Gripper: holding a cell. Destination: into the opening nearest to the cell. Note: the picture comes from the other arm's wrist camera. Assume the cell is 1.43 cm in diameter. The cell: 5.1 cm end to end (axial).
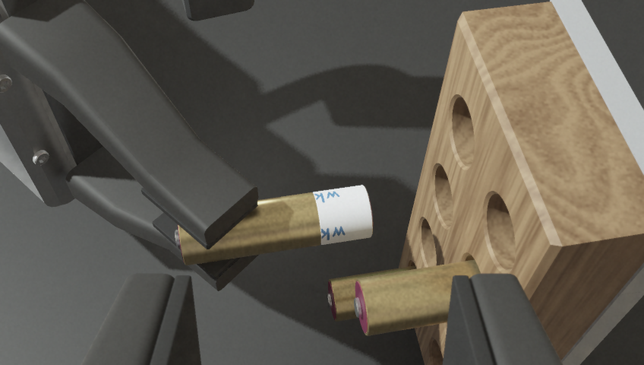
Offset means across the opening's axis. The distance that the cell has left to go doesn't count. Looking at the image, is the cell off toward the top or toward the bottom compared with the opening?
It's off toward the bottom of the image.
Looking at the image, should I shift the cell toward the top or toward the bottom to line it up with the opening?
Shift it toward the top of the image.
